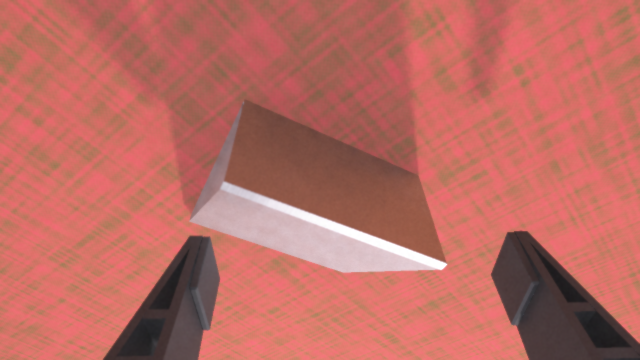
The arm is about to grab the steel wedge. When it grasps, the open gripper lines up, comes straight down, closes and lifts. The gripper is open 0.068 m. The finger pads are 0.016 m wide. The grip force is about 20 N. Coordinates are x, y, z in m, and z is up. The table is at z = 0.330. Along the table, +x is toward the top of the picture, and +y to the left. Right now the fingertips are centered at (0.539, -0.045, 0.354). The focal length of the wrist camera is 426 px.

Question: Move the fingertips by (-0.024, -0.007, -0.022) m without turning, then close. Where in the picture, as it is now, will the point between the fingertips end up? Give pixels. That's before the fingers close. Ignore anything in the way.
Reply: (370, 253)

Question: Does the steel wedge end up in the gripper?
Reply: No

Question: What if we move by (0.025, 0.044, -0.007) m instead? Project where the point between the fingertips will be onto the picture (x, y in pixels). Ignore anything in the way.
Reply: (157, 158)

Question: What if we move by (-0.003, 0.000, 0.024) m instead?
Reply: (366, 355)

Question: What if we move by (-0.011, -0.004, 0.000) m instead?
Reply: (368, 284)

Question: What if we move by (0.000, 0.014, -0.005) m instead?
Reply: (300, 239)
